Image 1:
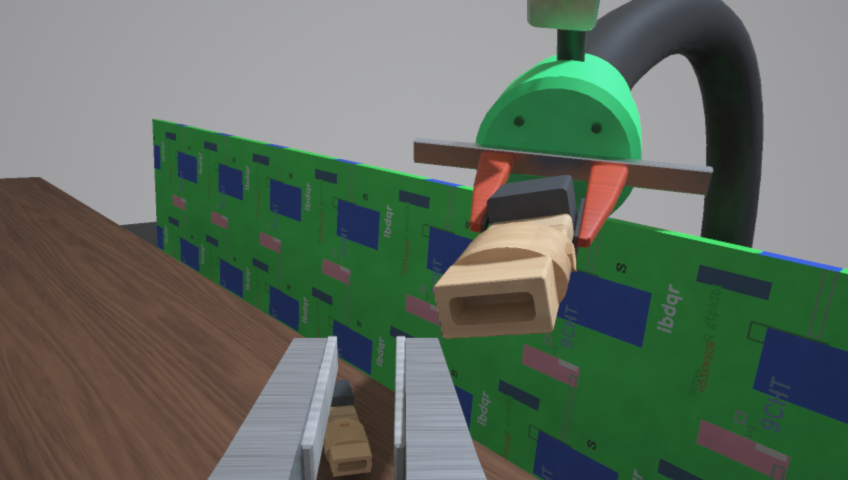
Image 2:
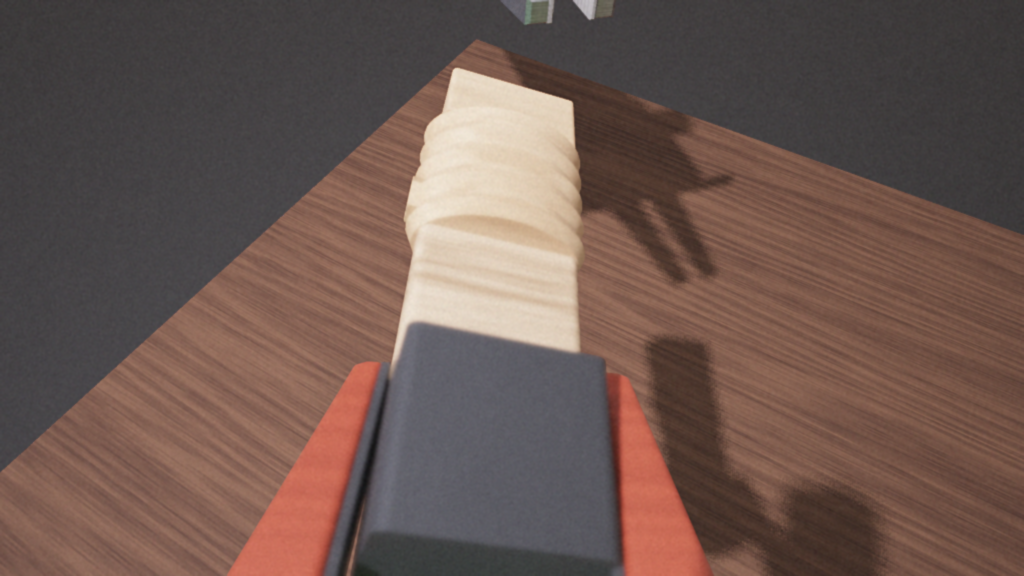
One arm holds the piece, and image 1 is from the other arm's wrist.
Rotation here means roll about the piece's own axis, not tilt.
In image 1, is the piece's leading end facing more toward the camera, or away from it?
Toward

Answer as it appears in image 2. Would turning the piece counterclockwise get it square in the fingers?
Yes

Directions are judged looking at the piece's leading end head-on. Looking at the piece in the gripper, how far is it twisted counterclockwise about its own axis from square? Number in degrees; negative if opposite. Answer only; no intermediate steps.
15
